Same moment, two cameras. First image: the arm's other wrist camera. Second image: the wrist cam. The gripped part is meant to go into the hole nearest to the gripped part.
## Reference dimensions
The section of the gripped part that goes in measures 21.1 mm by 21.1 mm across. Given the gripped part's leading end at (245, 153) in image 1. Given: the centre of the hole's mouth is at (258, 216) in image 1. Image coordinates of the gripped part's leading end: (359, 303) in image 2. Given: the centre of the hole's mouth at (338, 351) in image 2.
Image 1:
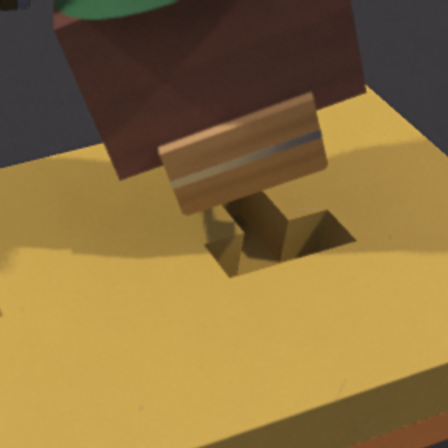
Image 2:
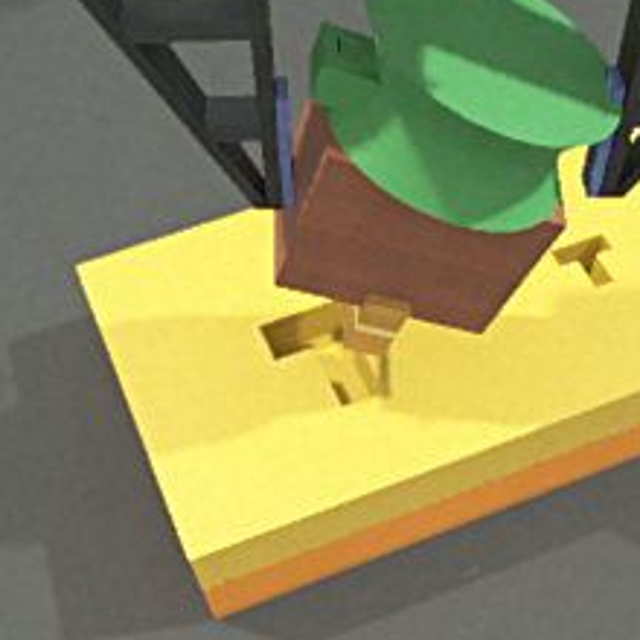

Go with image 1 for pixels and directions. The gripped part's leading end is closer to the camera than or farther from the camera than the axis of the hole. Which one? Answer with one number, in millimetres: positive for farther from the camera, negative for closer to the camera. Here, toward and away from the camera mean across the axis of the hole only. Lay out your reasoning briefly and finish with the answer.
Image 1: tip at (245, 153), hole at (258, 216)
Image 2: tip at (359, 303), hole at (338, 351)
Let g be the gap along the axis, d the offset away from image 1's camera, and s the offset to the right in image 1
s ≈ -3.6 mm
In image 1 it looks 8.9 mm out along the axis: 0.8 g + 0.6 d + 0.01 s = 8.9
In image 2 it looks 7.6 mm out along the axis: 0.63 g - 0.76 d + 0.19 s = 7.6
Solving: g = 11.9 mm, d = -1.0 mm
Answer: -1.0

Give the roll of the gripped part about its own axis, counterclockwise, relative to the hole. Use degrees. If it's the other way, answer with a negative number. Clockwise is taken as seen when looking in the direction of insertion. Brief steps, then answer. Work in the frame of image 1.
Across its tip, its midline runs from (181, 175) to (311, 129)
Matched to the hole, that would run from (187, 188) to (302, 118)
So it's rolled about 21° clockwise
Answer: -21

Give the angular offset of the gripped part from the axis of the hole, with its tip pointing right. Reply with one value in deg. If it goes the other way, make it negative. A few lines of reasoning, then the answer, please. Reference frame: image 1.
Tip at (245, 153)
20 mm back along its center line: (208, 32)
If it were straight, that would be at (265, 22)
The difference has a component of 54.6 px left
At about 7.55 px/mm, that's 54.6 / 7.55 = 7.2 mm
Its tail end leans asin(7.2 / 20) = 21° that way, so its tip points right
Answer: 21
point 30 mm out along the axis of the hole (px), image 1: (290, 35)
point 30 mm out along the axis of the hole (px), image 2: (333, 217)
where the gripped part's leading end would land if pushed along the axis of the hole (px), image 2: (359, 350)
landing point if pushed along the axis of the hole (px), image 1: (234, 217)
